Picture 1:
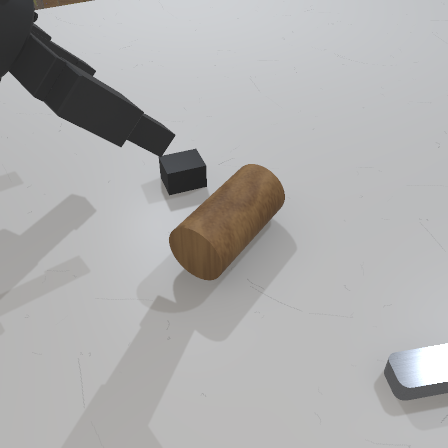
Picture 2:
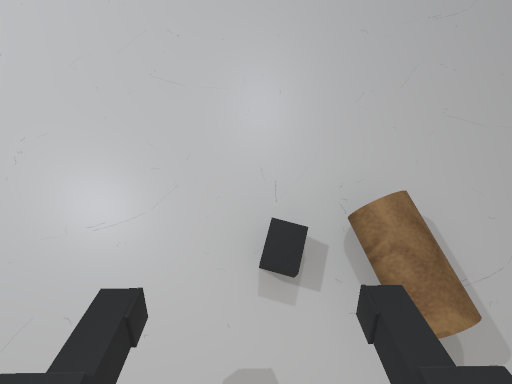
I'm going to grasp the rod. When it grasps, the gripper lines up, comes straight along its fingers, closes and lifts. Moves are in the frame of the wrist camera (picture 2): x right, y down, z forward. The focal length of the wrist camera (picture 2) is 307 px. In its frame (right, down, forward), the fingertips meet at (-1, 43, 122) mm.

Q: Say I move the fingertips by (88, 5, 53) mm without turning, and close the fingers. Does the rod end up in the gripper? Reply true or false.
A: true

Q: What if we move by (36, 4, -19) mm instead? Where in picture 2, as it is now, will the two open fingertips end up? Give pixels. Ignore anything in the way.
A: (233, 334) and (484, 331)

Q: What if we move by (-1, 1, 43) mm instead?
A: (173, 274) and (329, 272)

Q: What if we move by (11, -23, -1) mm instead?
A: (172, 244) and (386, 241)

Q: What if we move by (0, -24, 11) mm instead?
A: (155, 237) and (349, 236)
